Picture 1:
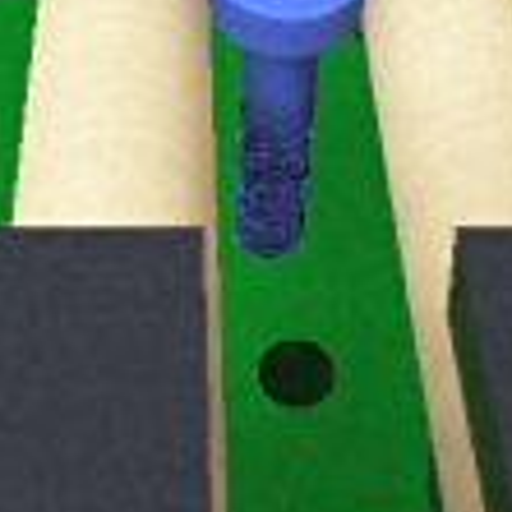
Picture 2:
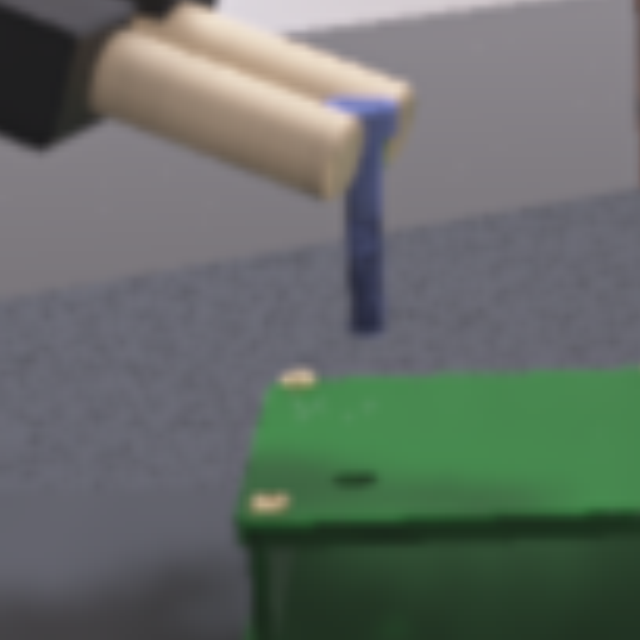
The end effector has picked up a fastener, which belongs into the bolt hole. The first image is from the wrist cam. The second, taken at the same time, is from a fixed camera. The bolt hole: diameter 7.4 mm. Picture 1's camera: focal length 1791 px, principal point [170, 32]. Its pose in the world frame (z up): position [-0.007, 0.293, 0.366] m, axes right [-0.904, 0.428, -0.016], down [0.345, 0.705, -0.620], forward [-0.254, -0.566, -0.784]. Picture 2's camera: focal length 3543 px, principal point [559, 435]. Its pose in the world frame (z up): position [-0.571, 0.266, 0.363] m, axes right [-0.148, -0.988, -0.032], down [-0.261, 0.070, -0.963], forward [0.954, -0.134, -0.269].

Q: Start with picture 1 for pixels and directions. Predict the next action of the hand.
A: Move the fastener 3.4 mm right and 1.5 mm towards the camera. Then slide it straight in.
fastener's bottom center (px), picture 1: [268, 232]
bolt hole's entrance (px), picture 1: [296, 373]
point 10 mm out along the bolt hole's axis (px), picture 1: [300, 321]
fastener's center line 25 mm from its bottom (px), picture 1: [282, 48]
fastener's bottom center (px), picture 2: [367, 332]
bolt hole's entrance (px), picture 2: [355, 479]
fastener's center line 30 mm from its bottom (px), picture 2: [361, 139]
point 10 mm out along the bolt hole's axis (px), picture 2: [352, 416]
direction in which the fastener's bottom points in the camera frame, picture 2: [0.01, 0.96, 0.29]
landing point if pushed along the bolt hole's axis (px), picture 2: [374, 474]
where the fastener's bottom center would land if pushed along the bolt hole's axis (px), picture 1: [262, 356]
